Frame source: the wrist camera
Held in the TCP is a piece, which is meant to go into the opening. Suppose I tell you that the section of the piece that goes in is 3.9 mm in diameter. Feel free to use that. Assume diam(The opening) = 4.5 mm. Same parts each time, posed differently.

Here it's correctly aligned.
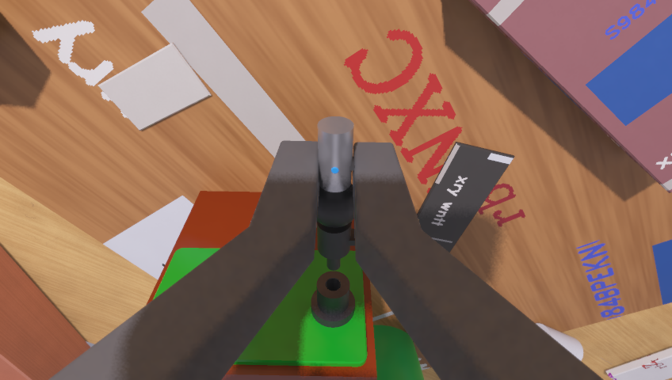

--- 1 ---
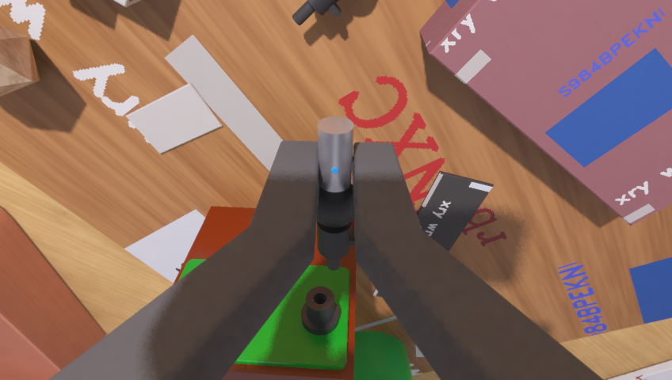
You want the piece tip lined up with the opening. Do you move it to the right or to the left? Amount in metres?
0.004 m left
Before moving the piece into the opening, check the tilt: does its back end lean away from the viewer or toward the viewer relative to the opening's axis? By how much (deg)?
0 degrees
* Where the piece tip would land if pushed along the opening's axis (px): (332, 318)
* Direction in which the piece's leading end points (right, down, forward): [-0.01, 0.78, 0.63]

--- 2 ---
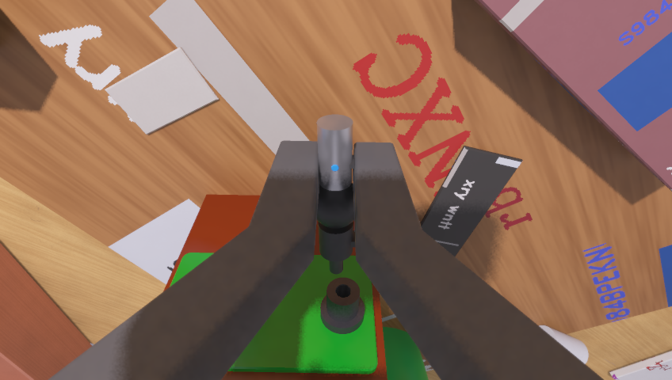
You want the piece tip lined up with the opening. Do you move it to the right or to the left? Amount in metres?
0.002 m right
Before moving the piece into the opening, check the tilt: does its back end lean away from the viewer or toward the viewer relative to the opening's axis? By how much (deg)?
3 degrees away
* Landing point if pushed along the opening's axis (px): (335, 291)
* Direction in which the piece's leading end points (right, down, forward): [0.01, 0.81, 0.59]

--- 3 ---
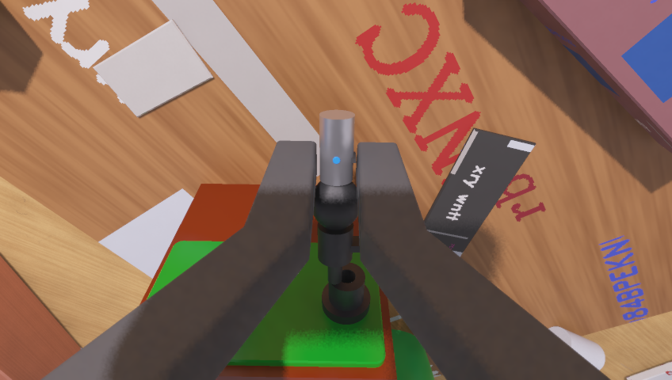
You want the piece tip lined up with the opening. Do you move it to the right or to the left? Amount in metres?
0.003 m right
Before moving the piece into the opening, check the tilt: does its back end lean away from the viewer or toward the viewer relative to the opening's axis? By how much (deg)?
10 degrees away
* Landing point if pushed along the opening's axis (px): (334, 280)
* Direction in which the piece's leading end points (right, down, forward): [-0.01, 0.89, 0.46]

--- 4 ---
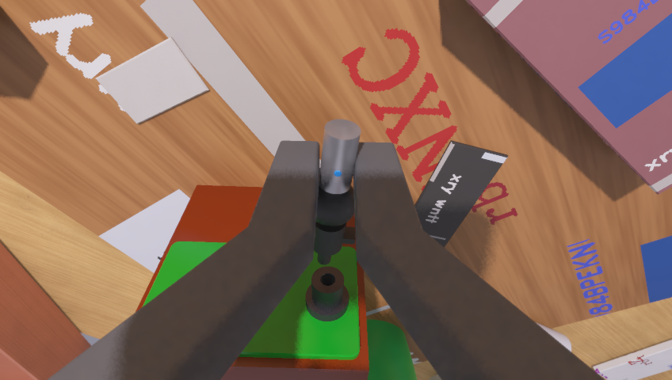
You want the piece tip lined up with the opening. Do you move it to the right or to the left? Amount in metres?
0.001 m right
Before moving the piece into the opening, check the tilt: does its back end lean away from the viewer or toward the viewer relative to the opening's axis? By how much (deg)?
3 degrees toward
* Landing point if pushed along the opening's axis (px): (323, 278)
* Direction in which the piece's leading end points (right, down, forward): [-0.11, 0.73, 0.68]

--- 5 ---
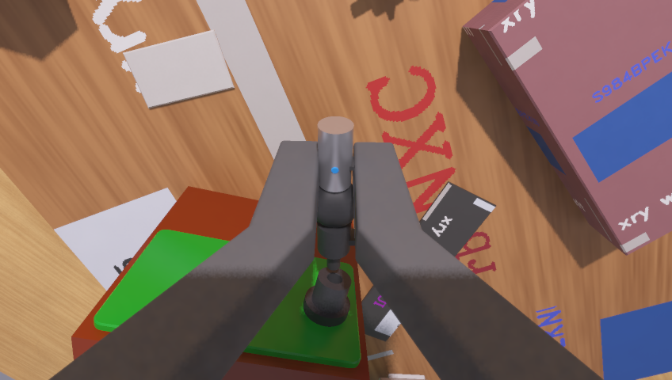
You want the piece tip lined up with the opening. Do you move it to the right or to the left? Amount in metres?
0.001 m right
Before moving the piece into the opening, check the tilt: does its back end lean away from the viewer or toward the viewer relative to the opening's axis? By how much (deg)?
15 degrees toward
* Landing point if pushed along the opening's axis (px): (330, 277)
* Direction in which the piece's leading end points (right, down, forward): [-0.01, 0.78, 0.63]

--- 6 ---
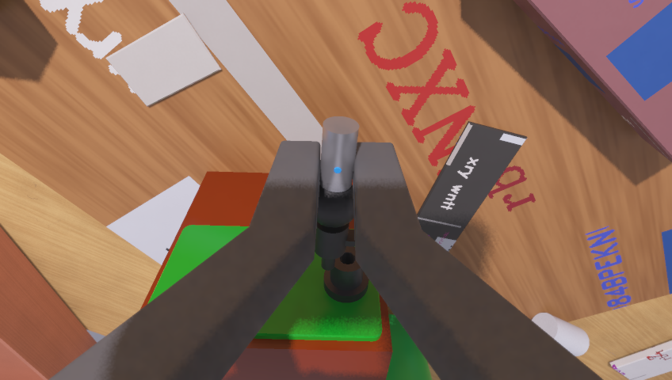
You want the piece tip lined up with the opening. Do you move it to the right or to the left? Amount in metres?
0.006 m right
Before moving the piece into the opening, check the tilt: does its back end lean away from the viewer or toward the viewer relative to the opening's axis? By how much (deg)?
0 degrees
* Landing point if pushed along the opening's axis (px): (327, 267)
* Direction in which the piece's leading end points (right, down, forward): [-0.07, 0.78, 0.63]

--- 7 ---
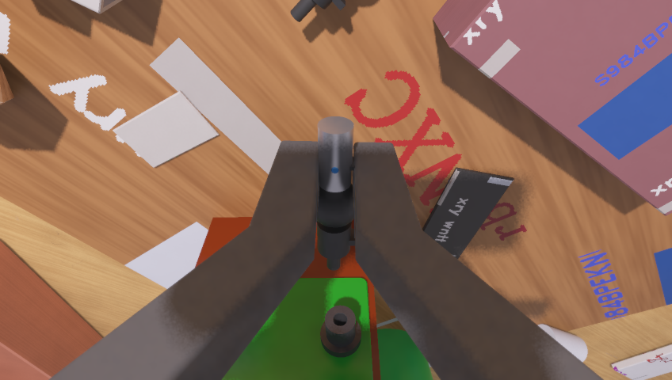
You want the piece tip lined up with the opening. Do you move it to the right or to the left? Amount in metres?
0.001 m right
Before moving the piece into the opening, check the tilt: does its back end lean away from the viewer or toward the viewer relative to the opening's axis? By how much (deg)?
3 degrees away
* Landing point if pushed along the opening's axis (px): (336, 310)
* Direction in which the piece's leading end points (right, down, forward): [-0.01, 0.78, 0.63]
